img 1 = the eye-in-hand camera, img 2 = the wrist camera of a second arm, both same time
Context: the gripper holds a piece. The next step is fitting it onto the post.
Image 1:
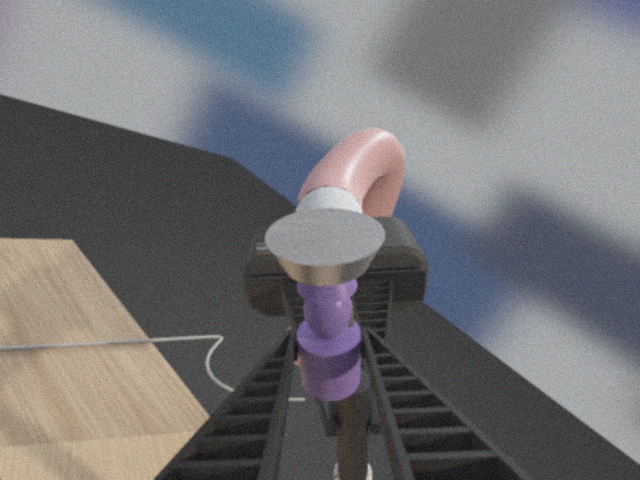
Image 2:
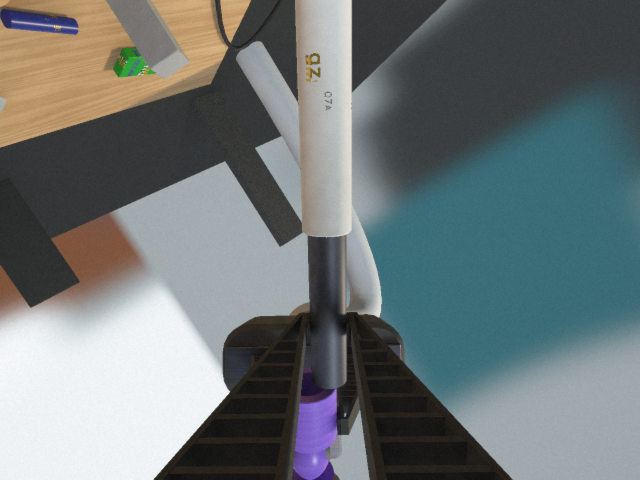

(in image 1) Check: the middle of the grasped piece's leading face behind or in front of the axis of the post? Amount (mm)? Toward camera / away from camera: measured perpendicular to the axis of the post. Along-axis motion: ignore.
In front, 1 mm

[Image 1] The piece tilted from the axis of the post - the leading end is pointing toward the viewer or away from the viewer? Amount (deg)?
Away, 1°

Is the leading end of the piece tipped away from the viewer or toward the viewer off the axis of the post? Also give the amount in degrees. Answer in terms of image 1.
Away, 1°
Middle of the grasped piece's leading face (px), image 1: [330, 376]
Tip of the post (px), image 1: [352, 379]
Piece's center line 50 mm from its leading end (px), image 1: [326, 268]
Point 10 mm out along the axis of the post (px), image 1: [352, 360]
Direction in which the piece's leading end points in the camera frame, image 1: [0.04, 0.87, 0.49]
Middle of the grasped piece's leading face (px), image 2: [307, 383]
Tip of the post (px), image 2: [329, 378]
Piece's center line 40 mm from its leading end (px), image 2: [310, 466]
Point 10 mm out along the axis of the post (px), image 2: [329, 400]
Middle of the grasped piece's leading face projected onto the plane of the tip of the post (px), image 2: [307, 378]
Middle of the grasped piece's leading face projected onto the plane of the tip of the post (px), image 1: [330, 381]
